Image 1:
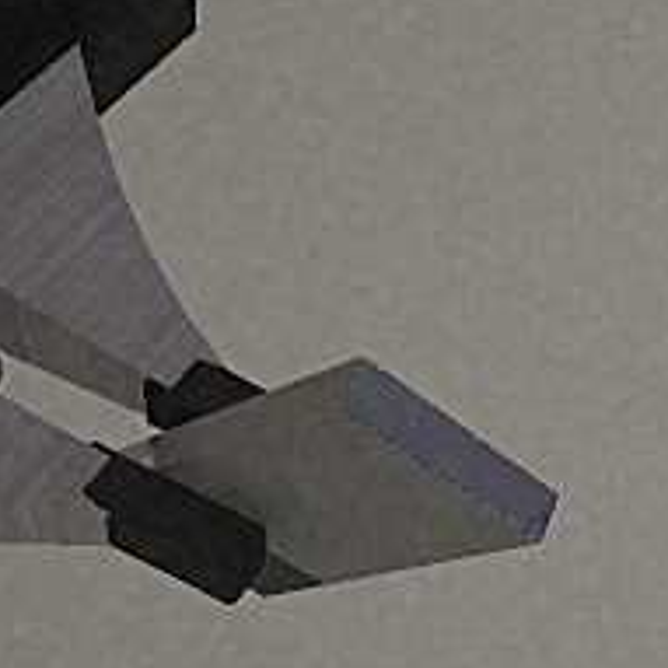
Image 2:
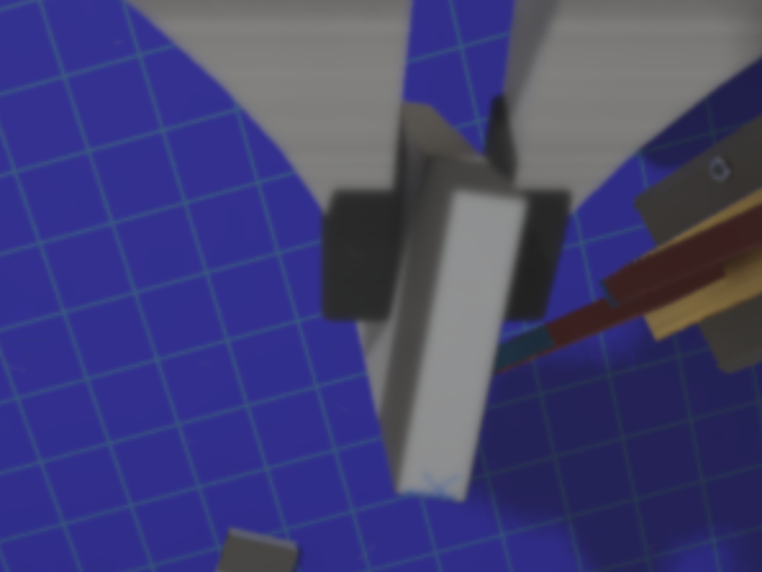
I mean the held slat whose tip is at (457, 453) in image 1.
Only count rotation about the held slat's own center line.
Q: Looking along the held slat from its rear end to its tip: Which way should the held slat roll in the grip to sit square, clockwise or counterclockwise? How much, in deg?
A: 9° counterclockwise
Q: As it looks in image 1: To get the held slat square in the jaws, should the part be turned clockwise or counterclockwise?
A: Clockwise
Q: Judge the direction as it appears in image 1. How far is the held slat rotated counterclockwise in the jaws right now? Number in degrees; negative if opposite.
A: 9
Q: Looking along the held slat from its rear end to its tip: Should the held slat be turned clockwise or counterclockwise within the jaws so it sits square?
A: Counterclockwise
